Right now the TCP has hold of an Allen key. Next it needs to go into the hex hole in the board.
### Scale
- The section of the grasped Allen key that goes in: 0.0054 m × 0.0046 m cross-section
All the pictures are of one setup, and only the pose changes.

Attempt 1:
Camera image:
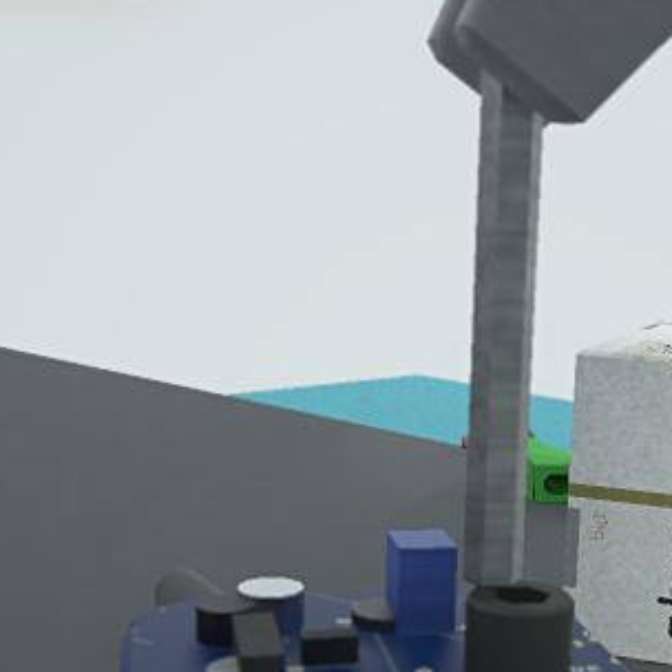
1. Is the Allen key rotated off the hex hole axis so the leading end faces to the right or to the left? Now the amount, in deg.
0 degrees

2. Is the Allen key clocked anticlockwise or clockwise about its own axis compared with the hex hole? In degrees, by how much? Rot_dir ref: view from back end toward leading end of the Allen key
clockwise, 5 degrees

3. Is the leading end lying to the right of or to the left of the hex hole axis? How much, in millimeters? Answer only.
left, 3 mm
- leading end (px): (492, 581)
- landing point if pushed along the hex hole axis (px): (492, 582)

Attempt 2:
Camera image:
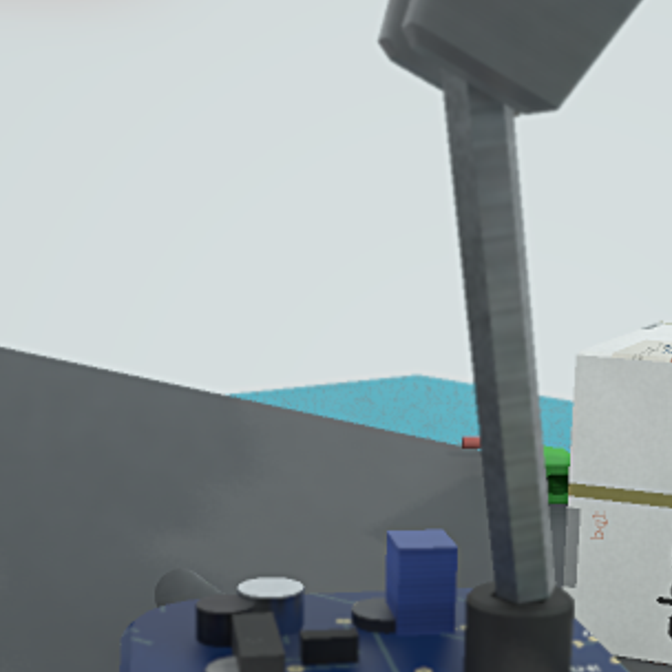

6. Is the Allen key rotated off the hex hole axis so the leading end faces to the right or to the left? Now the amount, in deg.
right, 8 degrees

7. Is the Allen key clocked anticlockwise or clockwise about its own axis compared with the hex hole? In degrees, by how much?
0 degrees

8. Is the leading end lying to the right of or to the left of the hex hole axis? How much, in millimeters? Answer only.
0 mm
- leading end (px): (526, 593)
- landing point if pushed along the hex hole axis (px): (526, 599)

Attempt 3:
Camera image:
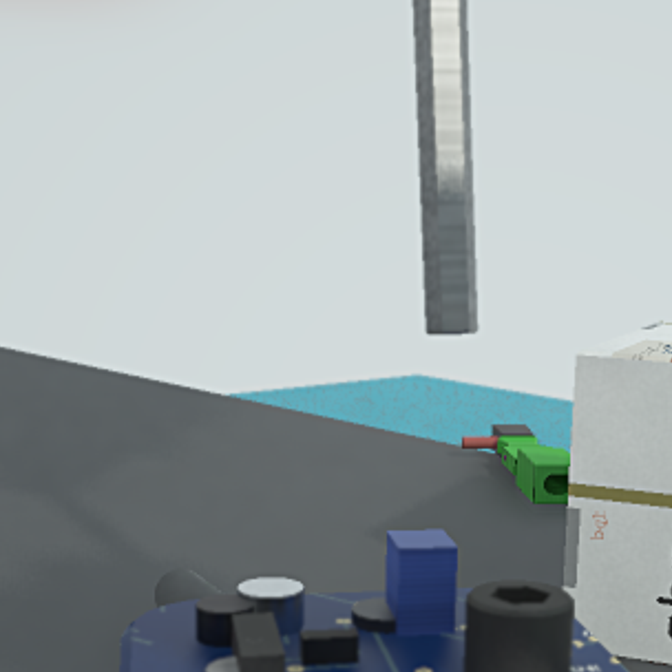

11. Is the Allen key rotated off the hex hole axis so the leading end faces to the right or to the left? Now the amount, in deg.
right, 4 degrees

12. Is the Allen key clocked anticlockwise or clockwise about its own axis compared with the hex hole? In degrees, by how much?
clockwise, 2 degrees

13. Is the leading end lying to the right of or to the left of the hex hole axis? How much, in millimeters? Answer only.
left, 7 mm
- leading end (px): (452, 334)
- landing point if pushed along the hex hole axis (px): (445, 528)

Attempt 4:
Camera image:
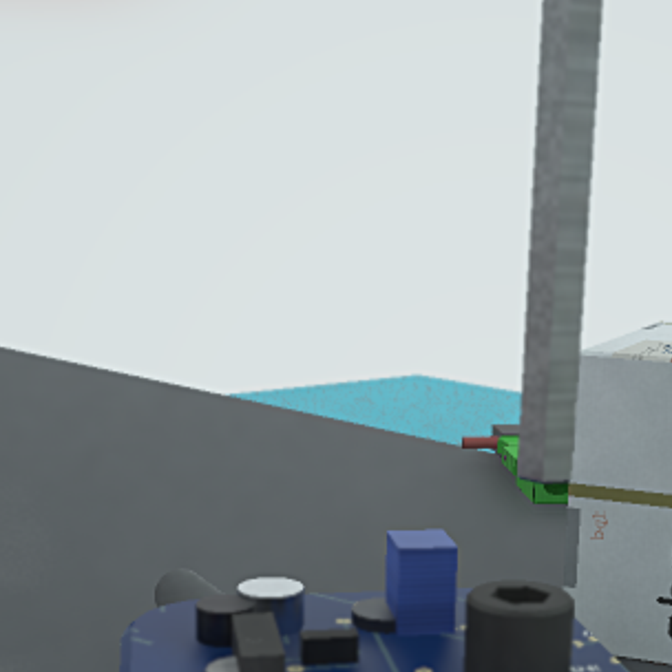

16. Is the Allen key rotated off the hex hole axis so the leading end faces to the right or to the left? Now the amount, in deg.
0 degrees

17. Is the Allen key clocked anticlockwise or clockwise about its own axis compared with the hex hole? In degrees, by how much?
anticlockwise, 9 degrees

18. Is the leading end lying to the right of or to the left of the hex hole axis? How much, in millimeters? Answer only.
right, 2 mm
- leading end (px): (544, 477)
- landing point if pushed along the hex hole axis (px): (538, 593)

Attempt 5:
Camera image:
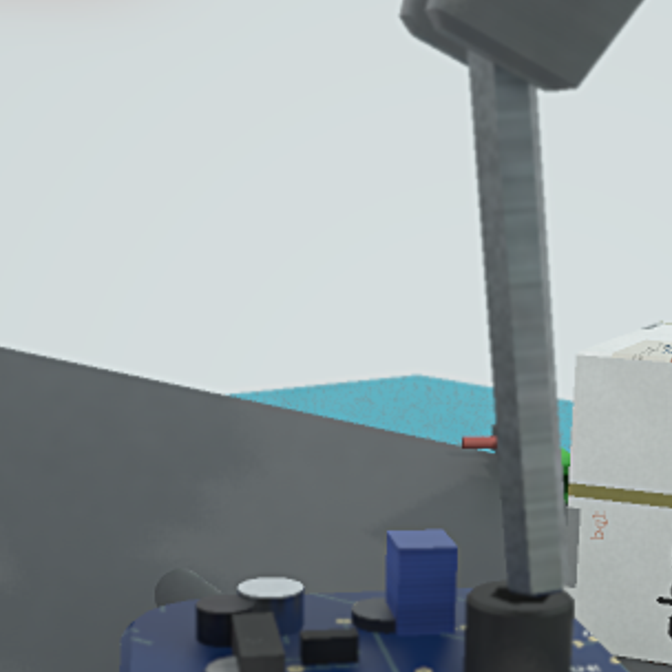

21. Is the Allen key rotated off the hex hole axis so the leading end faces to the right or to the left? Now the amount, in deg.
right, 7 degrees

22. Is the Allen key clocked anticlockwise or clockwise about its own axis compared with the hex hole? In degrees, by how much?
0 degrees

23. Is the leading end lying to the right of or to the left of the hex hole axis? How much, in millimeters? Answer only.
right, 2 mm
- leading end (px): (539, 588)
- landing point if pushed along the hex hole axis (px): (538, 612)

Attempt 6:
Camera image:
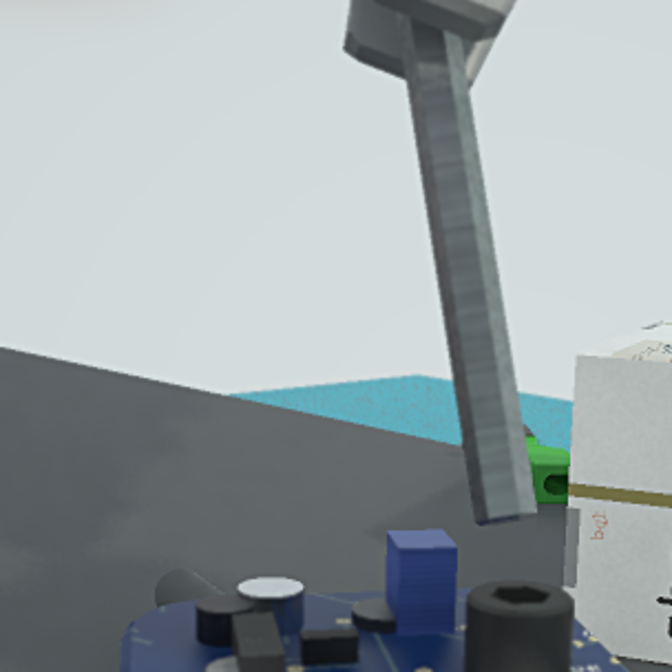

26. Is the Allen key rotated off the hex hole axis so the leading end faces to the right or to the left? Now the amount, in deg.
right, 12 degrees

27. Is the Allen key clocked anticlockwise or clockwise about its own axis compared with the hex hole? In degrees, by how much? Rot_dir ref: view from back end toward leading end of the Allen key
clockwise, 17 degrees

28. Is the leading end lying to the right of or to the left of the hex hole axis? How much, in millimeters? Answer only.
left, 1 mm
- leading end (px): (506, 521)
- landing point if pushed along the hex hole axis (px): (503, 599)

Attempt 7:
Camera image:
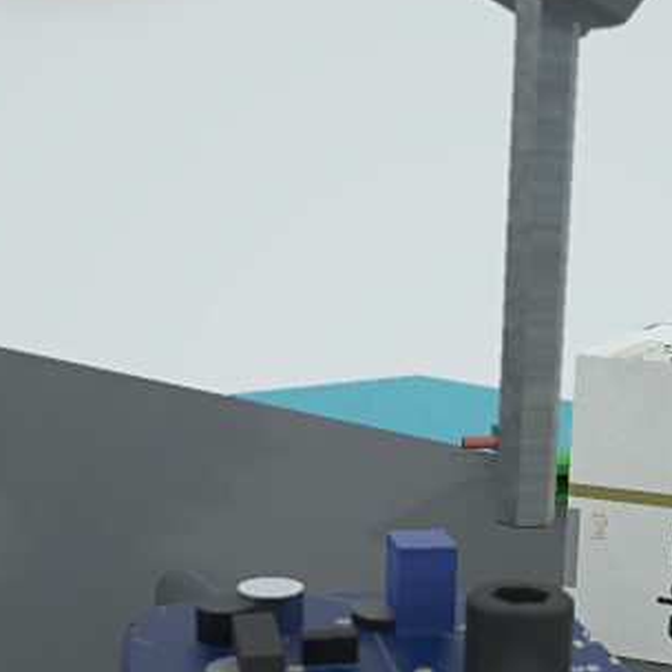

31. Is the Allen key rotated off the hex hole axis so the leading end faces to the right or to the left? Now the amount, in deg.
0 degrees

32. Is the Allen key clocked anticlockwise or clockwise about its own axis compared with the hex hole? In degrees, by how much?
0 degrees

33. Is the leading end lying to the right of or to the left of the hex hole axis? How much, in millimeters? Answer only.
0 mm
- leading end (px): (524, 522)
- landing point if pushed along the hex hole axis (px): (520, 595)

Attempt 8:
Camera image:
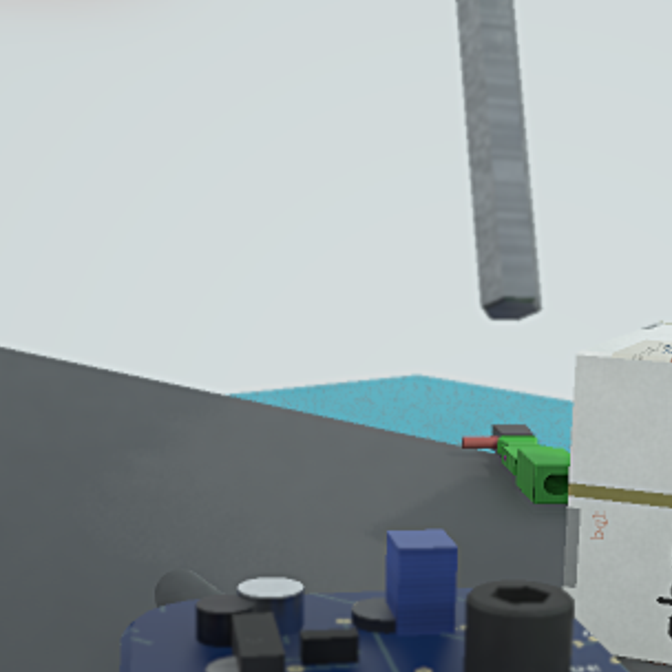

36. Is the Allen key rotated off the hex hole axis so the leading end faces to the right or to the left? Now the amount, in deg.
right, 7 degrees

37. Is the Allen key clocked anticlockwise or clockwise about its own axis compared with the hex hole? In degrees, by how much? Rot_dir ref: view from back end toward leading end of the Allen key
anticlockwise, 2 degrees

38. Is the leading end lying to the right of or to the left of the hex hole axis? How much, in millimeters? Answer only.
left, 2 mm
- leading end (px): (511, 311)
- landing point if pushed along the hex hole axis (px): (499, 595)
